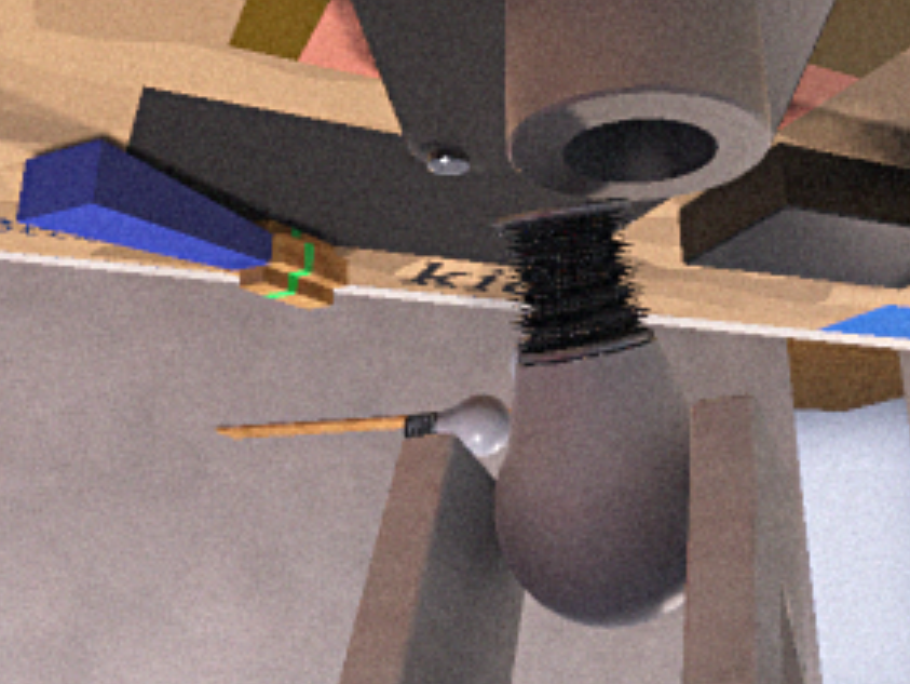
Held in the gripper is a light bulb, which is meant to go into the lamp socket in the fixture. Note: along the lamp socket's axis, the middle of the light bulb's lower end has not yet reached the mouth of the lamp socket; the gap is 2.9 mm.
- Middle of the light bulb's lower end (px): x=561, y=209
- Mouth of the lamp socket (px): x=640, y=153
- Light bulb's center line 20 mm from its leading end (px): x=597, y=411
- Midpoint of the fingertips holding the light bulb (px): x=606, y=467
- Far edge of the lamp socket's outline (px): x=639, y=183
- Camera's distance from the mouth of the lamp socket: 9.0 cm
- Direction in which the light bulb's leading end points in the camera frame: [-0.18, -0.98, -0.01]
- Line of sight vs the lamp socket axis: 66 degrees
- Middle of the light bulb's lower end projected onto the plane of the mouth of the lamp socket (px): x=560, y=181
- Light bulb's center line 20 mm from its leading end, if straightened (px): x=567, y=415
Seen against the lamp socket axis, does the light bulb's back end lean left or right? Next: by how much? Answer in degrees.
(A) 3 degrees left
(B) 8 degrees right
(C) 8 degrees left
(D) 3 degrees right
B
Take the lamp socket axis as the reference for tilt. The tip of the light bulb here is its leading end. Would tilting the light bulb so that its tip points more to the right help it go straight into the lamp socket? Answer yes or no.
yes
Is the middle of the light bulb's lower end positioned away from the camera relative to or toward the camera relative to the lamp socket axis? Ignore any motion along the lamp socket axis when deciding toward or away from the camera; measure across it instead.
Away
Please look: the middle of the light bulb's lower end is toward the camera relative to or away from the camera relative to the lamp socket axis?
Away
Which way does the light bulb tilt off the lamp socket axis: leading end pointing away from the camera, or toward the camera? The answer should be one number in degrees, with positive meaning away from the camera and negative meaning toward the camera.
-19
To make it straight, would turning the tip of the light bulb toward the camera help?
No
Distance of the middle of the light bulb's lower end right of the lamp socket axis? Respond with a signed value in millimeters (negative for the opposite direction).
-7.7
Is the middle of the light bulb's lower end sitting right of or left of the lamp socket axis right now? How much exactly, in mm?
7.7 mm left
